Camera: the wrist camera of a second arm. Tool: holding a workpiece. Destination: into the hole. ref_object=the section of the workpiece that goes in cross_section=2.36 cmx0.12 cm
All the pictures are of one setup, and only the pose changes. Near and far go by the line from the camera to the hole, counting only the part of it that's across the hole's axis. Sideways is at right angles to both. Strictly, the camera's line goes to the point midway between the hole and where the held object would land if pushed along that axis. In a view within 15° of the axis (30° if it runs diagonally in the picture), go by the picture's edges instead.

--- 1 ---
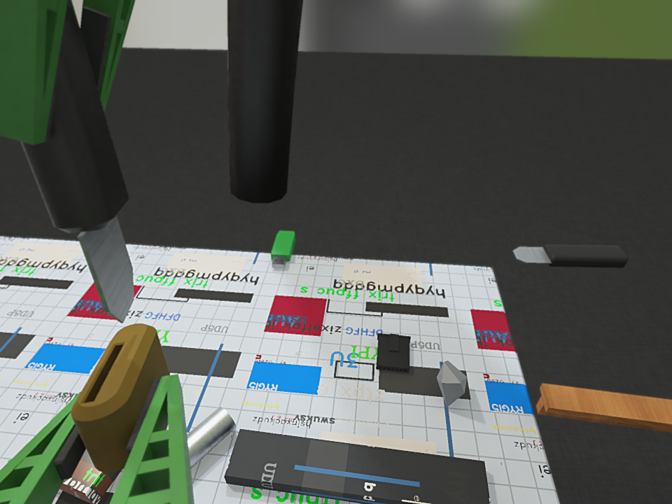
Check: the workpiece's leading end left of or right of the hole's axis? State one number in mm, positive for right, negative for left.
10
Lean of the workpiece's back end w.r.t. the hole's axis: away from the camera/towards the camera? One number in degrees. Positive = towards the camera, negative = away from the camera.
6
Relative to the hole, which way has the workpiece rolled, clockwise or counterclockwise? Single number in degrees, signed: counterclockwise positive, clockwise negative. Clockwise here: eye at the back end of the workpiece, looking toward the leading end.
0
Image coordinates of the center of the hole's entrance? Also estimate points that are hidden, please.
[105, 369]
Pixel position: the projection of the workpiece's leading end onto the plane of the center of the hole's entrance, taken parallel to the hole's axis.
[137, 339]
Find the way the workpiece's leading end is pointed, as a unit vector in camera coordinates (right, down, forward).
[0.04, 0.88, 0.47]

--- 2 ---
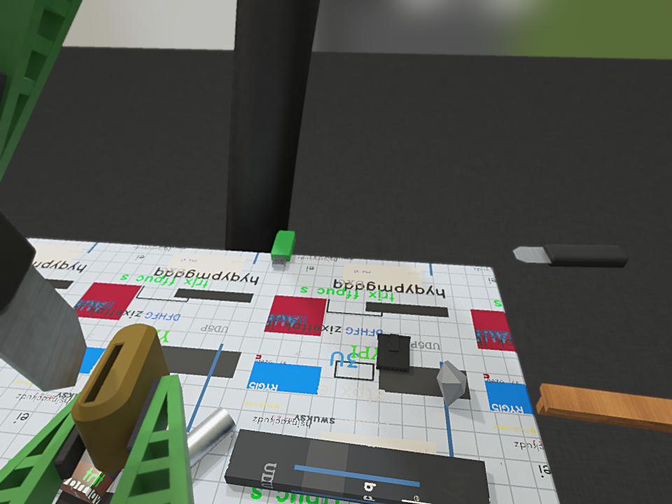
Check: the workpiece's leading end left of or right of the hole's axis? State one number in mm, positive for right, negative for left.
-5
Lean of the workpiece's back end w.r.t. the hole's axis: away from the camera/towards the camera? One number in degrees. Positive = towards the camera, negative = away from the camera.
13
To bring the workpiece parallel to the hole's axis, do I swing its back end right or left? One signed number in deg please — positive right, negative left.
15
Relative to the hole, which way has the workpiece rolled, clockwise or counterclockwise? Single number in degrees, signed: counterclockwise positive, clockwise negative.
-1
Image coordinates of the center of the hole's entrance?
[105, 369]
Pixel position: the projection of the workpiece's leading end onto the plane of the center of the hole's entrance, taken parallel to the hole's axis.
[87, 382]
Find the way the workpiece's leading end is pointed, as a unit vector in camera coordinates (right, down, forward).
[0.16, 0.72, 0.67]

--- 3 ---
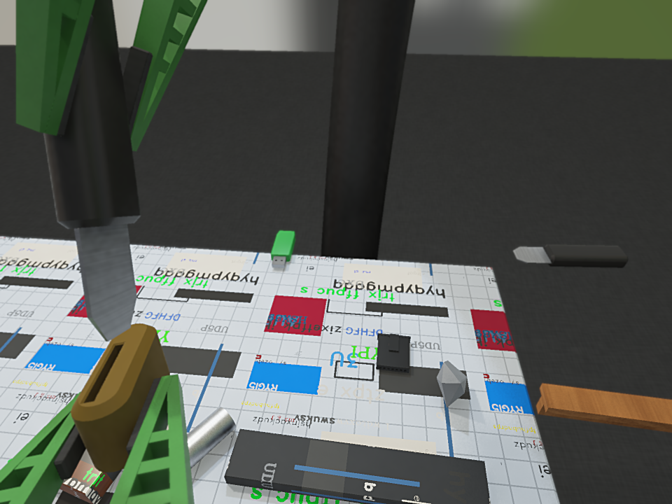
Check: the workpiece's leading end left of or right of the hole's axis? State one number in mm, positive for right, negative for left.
6
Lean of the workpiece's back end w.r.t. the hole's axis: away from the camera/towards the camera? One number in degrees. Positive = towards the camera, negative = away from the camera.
-13
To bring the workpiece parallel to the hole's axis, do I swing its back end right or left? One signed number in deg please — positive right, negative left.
-10
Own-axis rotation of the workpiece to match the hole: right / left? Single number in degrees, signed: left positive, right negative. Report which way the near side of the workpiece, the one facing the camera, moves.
-8
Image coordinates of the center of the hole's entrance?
[105, 369]
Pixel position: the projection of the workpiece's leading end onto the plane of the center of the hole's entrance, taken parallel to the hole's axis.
[127, 359]
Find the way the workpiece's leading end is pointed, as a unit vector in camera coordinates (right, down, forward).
[0.08, 0.99, 0.12]

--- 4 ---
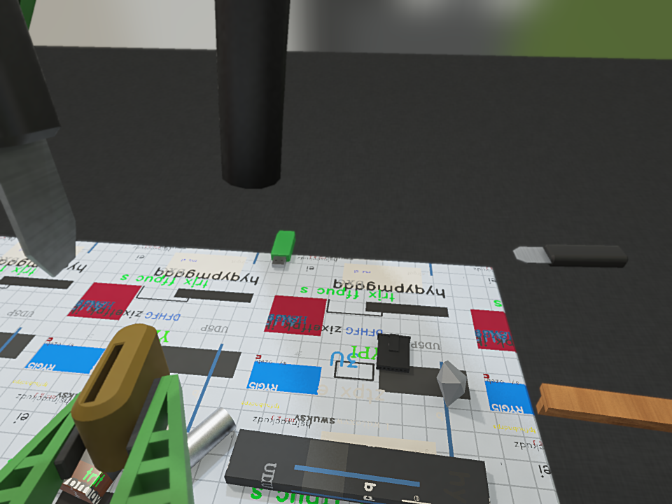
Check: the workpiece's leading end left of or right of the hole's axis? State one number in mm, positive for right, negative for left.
0
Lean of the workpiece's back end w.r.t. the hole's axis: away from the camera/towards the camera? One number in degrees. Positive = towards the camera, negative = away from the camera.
0
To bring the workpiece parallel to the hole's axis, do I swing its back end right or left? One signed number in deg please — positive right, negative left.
0
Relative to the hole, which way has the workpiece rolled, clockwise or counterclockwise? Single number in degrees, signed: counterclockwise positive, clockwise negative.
0
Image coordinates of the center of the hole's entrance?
[105, 369]
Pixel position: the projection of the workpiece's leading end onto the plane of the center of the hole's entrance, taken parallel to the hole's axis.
[105, 369]
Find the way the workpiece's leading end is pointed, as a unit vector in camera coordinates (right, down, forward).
[0.10, 0.91, 0.39]

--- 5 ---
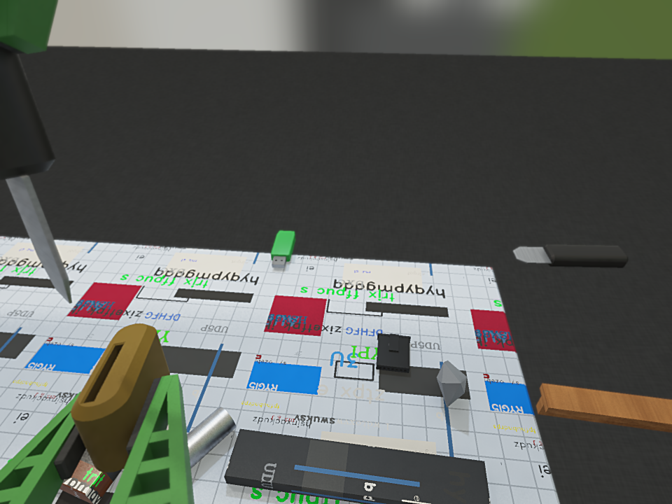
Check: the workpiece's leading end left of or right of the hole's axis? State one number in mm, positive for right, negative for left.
-2
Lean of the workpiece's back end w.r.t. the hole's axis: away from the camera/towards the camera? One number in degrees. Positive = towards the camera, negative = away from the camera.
0
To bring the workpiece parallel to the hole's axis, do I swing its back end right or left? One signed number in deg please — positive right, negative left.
0
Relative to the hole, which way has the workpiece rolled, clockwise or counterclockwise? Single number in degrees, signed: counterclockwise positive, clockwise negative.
36
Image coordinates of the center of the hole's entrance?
[105, 369]
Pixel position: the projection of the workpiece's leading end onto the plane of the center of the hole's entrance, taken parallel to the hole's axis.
[98, 381]
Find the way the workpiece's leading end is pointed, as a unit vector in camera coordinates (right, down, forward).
[0.10, 0.92, 0.39]

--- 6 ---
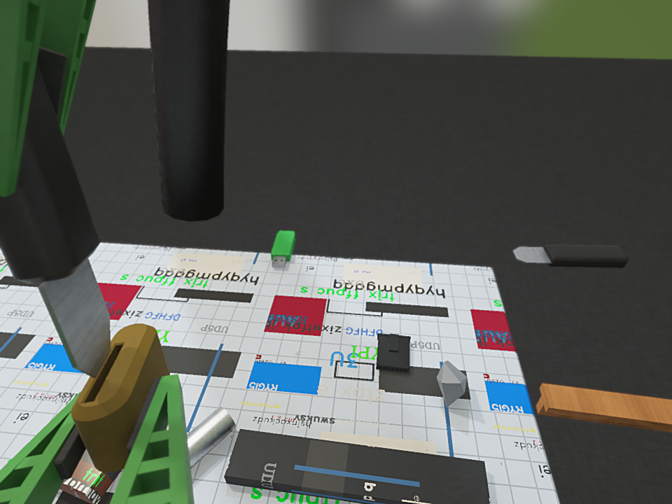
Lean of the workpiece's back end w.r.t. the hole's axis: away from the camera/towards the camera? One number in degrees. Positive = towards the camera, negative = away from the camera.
0
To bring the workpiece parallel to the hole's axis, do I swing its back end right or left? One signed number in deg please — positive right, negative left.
0
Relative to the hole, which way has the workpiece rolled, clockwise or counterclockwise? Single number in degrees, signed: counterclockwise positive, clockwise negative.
0
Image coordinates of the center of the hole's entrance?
[105, 369]
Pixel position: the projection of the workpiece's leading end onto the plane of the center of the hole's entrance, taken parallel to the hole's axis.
[104, 368]
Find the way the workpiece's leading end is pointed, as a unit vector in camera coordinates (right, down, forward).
[0.10, 0.91, 0.40]

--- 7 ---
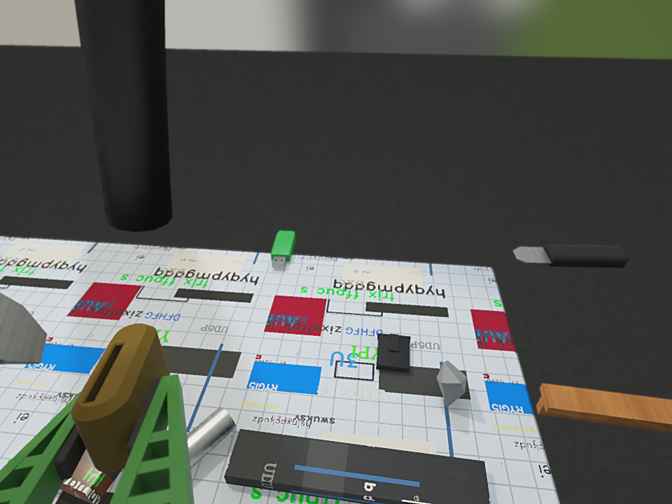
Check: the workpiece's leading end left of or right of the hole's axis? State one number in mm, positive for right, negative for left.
-11
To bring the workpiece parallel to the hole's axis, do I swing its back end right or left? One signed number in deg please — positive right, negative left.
31
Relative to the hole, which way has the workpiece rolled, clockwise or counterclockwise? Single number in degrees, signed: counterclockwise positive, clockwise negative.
14
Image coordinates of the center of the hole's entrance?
[105, 369]
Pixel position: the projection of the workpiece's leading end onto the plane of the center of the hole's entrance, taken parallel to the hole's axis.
[59, 384]
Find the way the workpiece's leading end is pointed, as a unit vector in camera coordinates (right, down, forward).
[0.51, 0.62, 0.59]

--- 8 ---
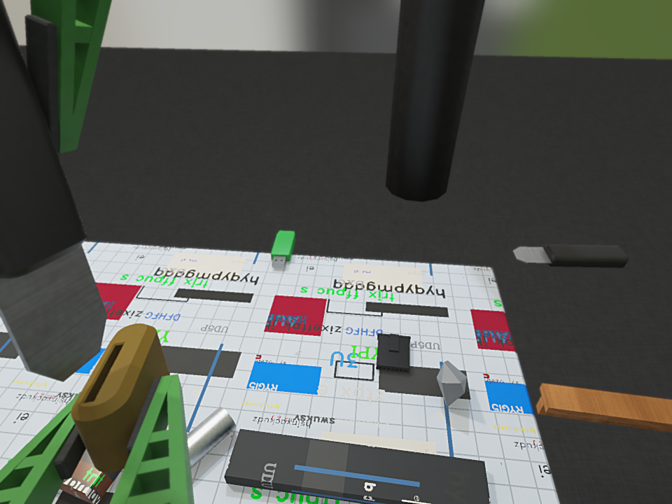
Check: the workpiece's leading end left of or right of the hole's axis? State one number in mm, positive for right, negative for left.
-5
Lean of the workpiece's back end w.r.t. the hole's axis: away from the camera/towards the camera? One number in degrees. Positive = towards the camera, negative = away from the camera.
0
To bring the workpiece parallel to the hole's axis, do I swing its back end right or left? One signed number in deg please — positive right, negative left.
0
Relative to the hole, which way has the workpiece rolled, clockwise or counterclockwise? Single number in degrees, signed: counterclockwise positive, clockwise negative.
-24
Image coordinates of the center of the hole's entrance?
[105, 369]
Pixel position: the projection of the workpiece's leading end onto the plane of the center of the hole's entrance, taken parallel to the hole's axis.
[89, 384]
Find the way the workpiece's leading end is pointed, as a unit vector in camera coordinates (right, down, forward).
[0.10, 0.91, 0.39]
